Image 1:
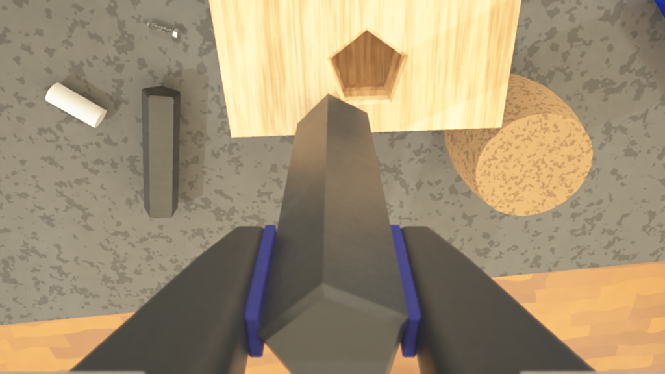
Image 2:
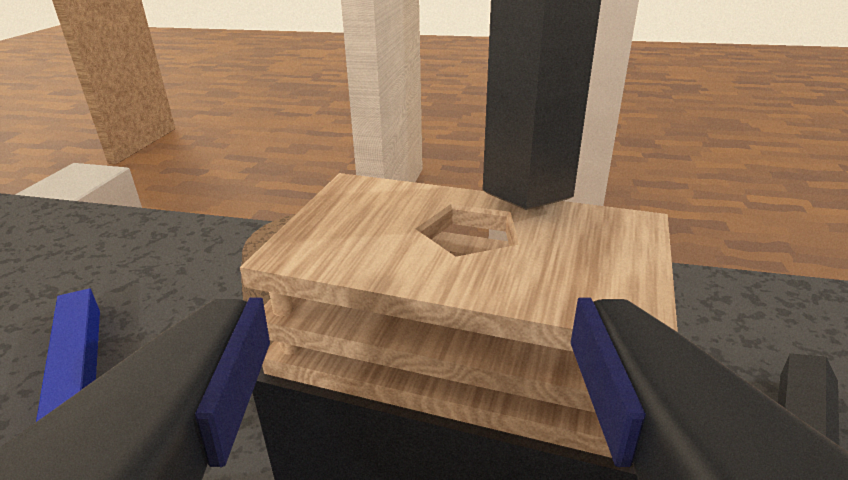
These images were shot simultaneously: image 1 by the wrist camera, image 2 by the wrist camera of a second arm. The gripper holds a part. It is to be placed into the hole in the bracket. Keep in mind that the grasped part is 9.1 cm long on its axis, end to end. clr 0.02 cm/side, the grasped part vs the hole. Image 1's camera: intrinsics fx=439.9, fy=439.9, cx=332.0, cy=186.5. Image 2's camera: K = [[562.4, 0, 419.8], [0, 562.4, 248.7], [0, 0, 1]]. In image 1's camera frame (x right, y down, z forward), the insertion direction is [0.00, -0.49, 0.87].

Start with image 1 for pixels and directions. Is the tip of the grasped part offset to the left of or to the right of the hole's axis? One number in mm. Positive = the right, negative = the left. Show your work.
Tip at (334, 127), hole at (367, 70)
Gap along the axis ≈ 3.4 mm
Pushed straight in, it lands at (334, 123)
Its miss has a component of 38.7 px to the left
Scale that way ≈ 3.04 px/mm
Offset = 38.7 / 3.04 = 12.7 mm
Final answer: -12.7
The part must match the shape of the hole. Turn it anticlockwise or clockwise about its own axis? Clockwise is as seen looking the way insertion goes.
clockwise
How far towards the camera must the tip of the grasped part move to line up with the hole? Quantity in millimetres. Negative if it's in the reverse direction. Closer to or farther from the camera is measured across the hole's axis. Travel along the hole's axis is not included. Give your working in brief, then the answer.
Image 1: tip at (334, 127), hole at (367, 70)
Image 2: tip at (527, 191), hole at (470, 228)
Let g be the gap along the axis, d the offset away from image 1's camera, and s the offset to the right in image 1
s ≈ -12.7 mm
In image 1 it looks 14.5 mm out along the axis: 0.26 g + 0.95 d + 0.16 s = 14.5
In image 2 it looks 10.2 mm out along the axis: 0.87 g + 0.5 d + 0.07 s = 10.2
Solving: g = 3.3 mm, d = 16.5 mm
Final answer: 16.5
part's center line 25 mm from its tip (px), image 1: (334, 160)
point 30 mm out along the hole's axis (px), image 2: (473, 110)
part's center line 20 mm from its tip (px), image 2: (534, 118)
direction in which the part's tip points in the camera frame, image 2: [0.02, 0.85, 0.53]
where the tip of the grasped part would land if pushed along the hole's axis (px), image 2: (526, 202)
